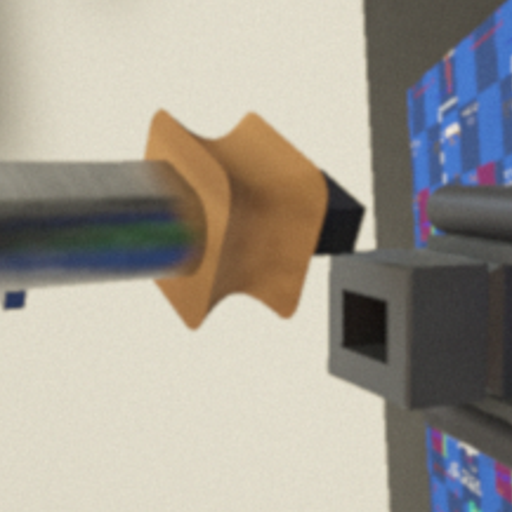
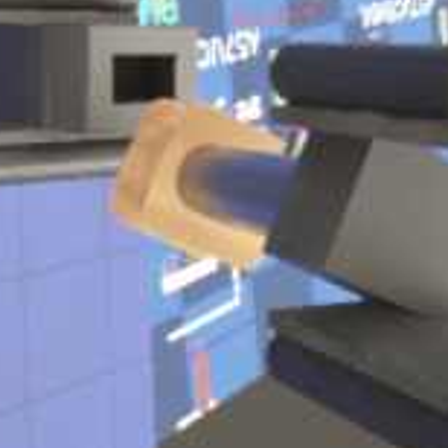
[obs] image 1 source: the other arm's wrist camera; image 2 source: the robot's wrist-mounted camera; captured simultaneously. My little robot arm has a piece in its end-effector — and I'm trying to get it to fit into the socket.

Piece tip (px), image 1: (339, 210)
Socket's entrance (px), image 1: (363, 325)
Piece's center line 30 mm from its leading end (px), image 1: (52, 222)
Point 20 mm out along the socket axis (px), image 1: (183, 339)
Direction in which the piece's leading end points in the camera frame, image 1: [0.80, -0.03, 0.60]
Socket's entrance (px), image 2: (145, 78)
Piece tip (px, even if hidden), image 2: (156, 173)
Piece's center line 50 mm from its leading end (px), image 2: (382, 219)
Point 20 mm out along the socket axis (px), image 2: (234, 84)
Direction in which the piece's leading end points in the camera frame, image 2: [-0.48, -0.04, 0.88]
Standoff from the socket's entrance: 3.3 mm
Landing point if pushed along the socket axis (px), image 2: (142, 170)
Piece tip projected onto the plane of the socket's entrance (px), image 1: (366, 210)

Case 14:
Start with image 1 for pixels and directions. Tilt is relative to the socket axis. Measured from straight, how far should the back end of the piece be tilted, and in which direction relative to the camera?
7.3°, away from the camera

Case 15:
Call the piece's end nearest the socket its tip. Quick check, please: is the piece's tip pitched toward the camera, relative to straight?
No

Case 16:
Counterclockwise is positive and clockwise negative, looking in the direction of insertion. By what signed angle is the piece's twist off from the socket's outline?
-25.4°

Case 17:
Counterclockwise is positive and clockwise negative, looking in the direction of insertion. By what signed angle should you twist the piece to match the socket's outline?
+25.4°

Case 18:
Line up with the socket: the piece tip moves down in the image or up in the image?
Down

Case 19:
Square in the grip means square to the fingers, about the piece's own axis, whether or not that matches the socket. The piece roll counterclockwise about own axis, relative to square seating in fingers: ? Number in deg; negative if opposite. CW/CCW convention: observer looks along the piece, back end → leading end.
-25.4

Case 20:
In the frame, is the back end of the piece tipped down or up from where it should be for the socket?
down

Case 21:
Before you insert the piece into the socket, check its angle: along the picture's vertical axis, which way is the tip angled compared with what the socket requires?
Up

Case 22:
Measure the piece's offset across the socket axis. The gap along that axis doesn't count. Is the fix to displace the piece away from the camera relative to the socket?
Yes

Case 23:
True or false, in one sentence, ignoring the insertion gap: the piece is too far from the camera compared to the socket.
False, it is not too far from the camera.

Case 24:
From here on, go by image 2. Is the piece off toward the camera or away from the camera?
away from the camera

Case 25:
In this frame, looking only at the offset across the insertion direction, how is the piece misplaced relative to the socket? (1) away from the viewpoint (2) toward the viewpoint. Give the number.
1
